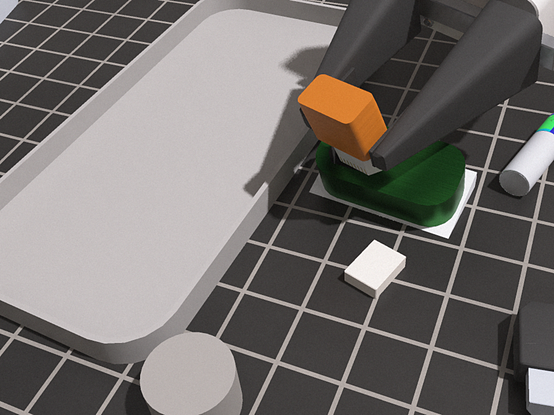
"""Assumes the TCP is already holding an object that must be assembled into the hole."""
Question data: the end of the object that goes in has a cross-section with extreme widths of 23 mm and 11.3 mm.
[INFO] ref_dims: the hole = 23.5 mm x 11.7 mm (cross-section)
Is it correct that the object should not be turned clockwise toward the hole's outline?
Yes

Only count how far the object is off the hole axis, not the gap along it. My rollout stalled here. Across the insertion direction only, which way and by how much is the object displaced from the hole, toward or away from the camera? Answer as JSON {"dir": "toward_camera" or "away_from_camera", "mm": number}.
{"dir": "toward_camera", "mm": 5.0}

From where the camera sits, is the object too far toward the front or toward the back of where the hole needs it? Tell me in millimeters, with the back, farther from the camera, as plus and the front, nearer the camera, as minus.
-5.0 mm

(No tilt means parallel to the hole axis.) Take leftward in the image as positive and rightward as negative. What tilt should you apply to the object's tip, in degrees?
9°

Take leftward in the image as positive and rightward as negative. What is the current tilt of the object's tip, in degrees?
-9°

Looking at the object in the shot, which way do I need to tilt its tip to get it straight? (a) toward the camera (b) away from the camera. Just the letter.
b

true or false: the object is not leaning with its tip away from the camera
true

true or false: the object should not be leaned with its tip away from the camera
false

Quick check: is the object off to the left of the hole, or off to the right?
It's off to the right.

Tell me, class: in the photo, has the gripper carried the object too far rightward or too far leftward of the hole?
It has carried it too far rightward.

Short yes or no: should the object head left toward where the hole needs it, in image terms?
Yes
